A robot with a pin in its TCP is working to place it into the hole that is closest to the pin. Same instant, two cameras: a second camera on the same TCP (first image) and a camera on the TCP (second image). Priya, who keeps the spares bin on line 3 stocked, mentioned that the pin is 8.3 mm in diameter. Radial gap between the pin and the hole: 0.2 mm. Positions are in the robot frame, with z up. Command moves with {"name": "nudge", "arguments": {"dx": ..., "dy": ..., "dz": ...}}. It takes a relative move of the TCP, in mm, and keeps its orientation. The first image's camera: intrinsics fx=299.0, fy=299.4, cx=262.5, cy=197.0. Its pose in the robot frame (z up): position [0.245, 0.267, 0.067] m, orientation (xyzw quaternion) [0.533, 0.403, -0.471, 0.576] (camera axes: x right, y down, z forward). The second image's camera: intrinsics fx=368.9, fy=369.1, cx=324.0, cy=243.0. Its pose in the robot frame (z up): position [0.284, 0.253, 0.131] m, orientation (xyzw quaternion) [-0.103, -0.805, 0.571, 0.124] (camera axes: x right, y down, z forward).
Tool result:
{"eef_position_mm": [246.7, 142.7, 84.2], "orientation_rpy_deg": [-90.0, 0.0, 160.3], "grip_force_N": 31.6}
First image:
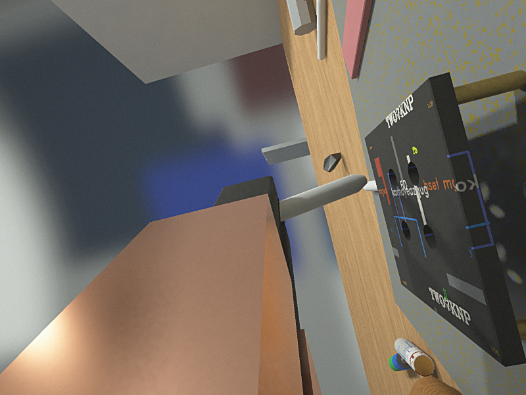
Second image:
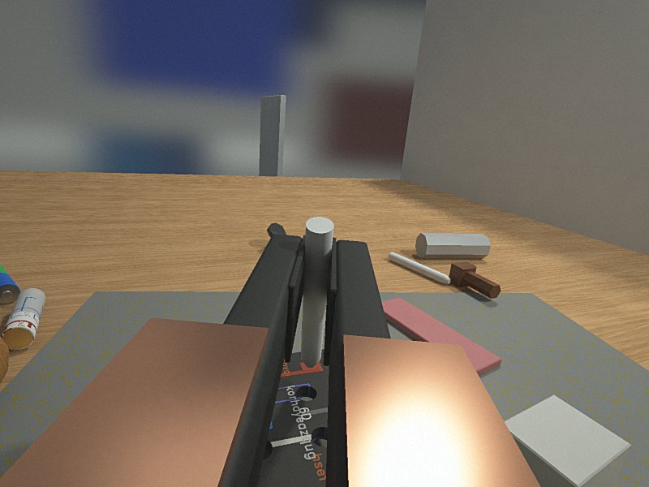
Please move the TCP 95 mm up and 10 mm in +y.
{"name": "nudge", "arguments": {"dx": 0.0, "dy": 10.0, "dz": 95.0}}
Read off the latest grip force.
31.6 N
